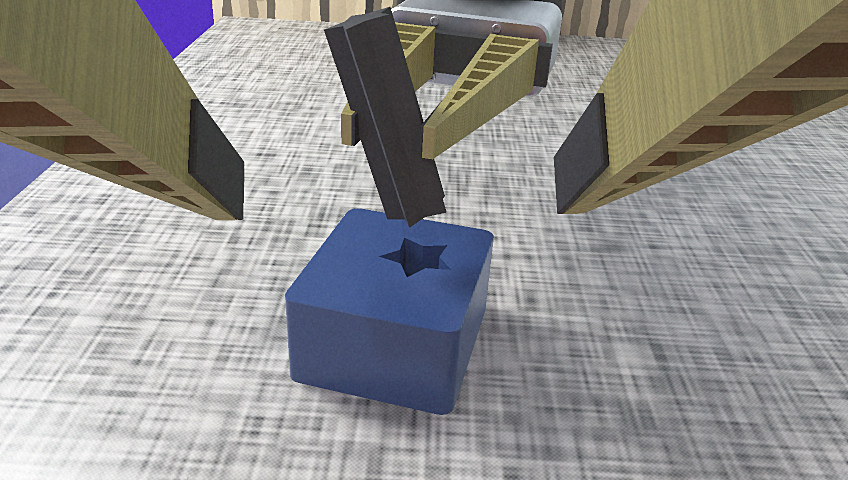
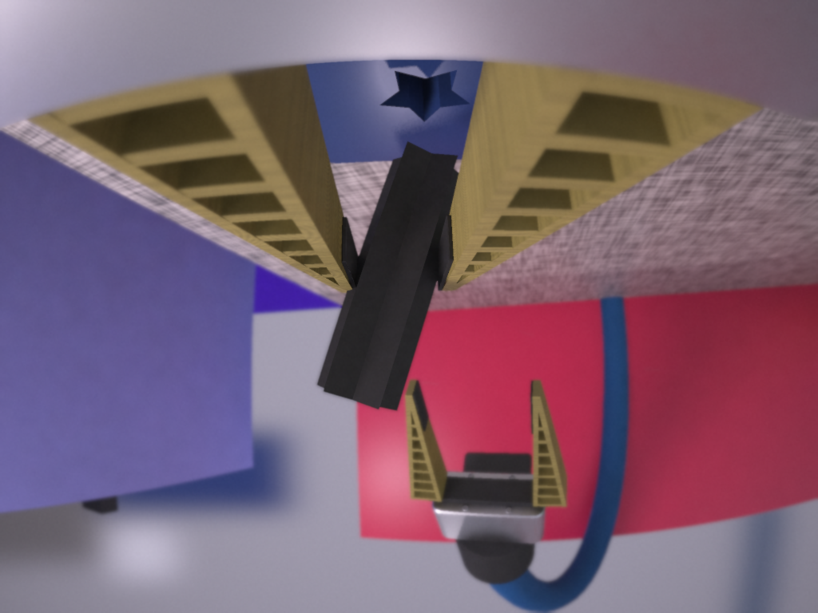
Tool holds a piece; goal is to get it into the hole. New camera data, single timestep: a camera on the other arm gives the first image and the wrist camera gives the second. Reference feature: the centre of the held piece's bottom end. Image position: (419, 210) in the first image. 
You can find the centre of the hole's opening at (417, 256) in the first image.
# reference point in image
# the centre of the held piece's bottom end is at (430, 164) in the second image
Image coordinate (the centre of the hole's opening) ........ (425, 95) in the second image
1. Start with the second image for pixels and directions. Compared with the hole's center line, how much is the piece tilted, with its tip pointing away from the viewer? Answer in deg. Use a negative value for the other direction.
-1
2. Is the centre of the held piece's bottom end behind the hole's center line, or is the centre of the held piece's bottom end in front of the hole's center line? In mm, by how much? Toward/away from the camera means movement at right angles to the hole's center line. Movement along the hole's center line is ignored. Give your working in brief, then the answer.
The second image: tip at (430, 164), hole at (425, 95)
The first image: tip at (419, 210), hole at (417, 256)
Let g be the gap along the axis, d the offset away from the second image's camera, and s the offset to the right in the second image
s ≈ 0.7 mm
In the second image it looks 24.3 mm out along the axis: 0.79 g + 0.61 d = 24.3
In the first image it looks 19.8 mm out along the axis: 0.85 g - 0.52 d - 0.1 s = 19.8
Solving: g = 26.6 mm, d = 5.3 mm
Final answer: behind, 5.3 mm
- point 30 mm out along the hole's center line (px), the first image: (420, 198)
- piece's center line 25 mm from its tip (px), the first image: (403, 158)
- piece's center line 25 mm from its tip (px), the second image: (409, 227)
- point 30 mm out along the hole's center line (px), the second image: (428, 165)
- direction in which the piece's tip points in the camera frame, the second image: [0.29, -0.94, 0.15]
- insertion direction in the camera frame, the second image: [-0.02, -0.98, 0.19]
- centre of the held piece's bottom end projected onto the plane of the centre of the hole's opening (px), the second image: (427, 103)
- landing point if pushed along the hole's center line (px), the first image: (416, 263)
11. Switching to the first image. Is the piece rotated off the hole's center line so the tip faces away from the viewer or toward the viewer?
toward
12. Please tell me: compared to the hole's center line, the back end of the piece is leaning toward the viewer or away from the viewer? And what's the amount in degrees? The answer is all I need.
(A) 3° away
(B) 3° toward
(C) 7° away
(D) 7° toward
A
